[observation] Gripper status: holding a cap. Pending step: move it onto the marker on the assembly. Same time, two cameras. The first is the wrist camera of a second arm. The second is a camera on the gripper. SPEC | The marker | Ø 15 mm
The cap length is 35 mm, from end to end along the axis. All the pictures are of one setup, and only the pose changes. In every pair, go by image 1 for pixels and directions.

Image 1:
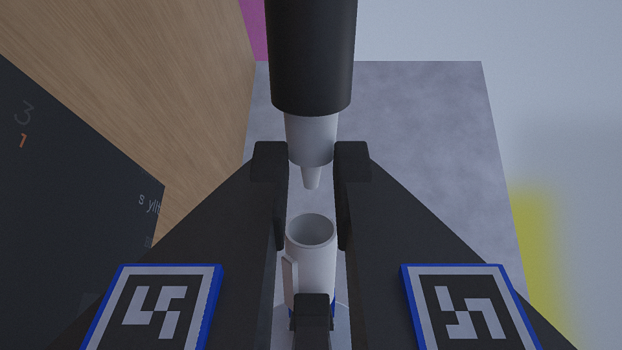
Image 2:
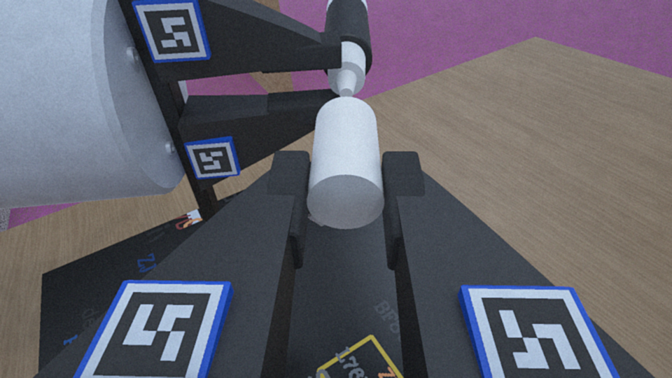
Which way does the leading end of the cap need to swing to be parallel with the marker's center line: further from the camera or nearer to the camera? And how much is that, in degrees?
0.0 deg
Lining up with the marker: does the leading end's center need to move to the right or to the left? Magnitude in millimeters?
0.0 mm
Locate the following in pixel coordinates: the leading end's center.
(311, 228)
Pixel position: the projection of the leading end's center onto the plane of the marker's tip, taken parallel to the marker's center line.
(311, 185)
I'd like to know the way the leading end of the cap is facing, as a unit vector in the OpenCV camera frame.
[0.00, -0.82, -0.57]

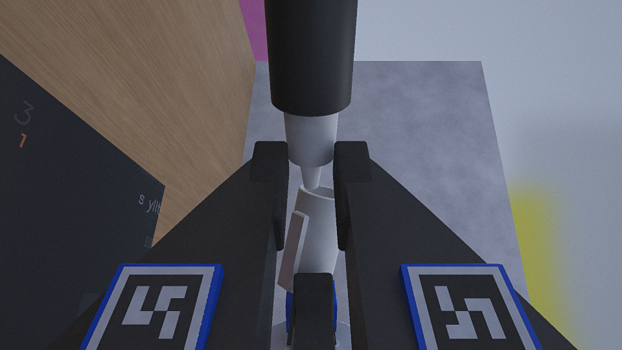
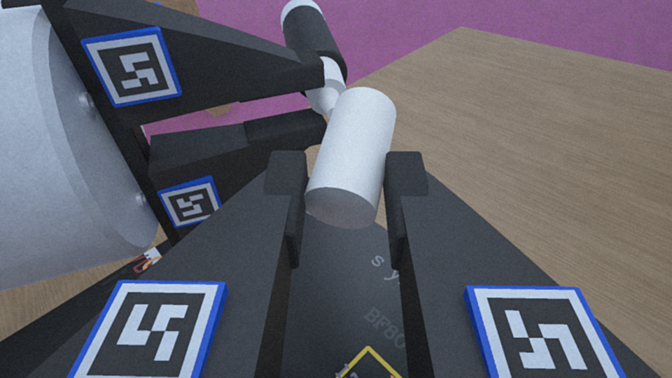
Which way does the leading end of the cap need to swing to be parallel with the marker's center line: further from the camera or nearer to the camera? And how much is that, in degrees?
24.7 deg nearer
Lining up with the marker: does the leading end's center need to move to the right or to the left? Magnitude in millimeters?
4.6 mm left
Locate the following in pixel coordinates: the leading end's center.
(325, 191)
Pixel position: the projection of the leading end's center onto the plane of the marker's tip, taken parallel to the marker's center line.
(325, 170)
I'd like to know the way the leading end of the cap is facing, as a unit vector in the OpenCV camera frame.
[0.21, -0.96, -0.17]

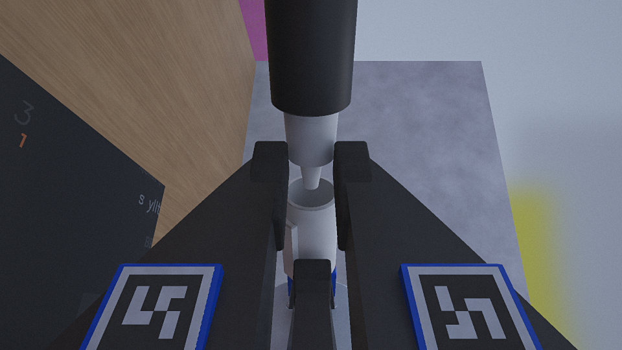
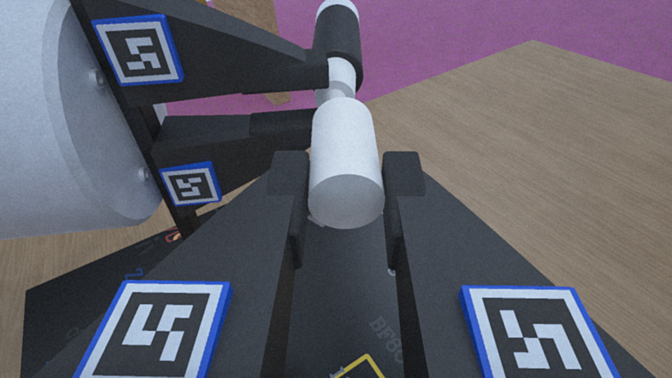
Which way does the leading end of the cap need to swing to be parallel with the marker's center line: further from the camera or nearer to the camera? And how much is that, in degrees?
1.7 deg further
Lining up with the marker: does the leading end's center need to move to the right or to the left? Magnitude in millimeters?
0.0 mm
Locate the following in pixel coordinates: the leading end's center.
(311, 191)
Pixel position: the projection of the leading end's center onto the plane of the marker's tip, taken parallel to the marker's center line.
(311, 180)
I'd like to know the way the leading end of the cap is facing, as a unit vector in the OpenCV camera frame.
[-0.01, -0.81, -0.59]

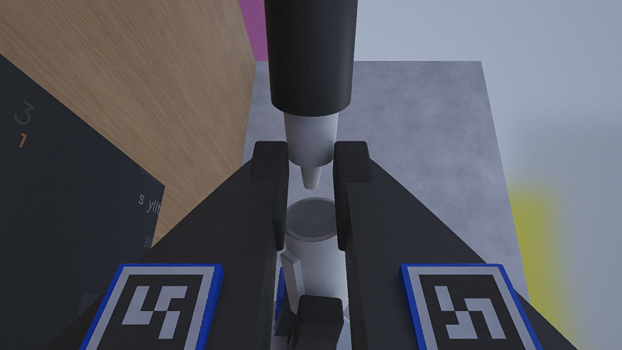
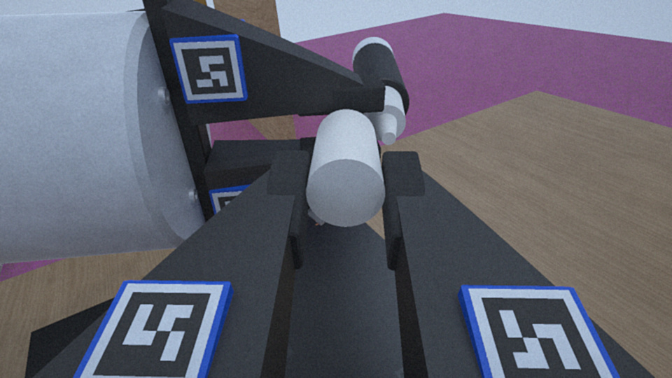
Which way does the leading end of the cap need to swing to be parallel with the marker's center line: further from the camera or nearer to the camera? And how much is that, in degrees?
0.0 deg
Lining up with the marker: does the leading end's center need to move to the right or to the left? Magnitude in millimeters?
0.9 mm left
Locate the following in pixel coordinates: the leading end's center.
(313, 217)
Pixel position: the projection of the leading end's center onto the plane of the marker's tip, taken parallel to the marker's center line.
(313, 214)
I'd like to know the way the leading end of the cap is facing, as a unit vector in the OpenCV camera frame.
[-0.08, -0.82, -0.56]

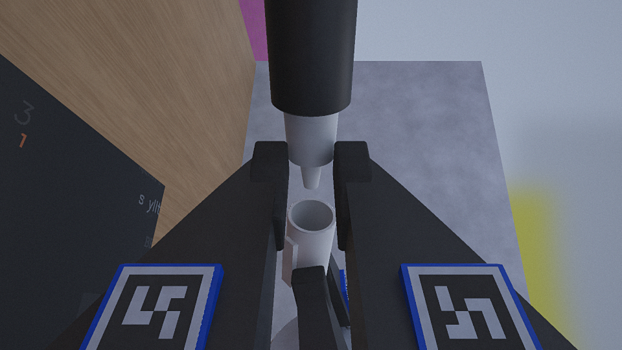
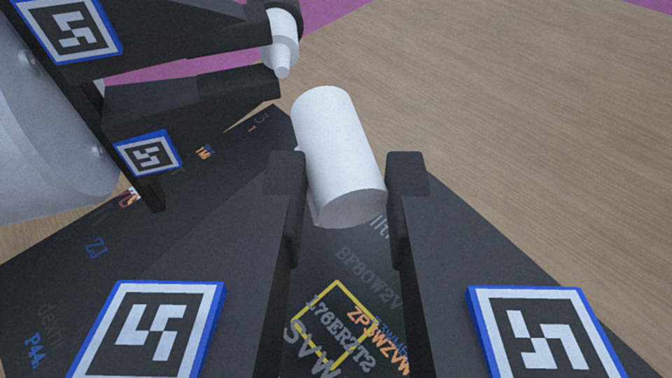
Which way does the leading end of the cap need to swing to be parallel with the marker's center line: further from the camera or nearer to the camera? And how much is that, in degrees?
5.4 deg further
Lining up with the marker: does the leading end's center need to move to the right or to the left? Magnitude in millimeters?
0.4 mm left
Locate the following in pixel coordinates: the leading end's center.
(312, 214)
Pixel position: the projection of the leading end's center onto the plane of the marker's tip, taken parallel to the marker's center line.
(312, 167)
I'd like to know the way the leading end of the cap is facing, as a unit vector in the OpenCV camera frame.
[0.08, -0.77, -0.64]
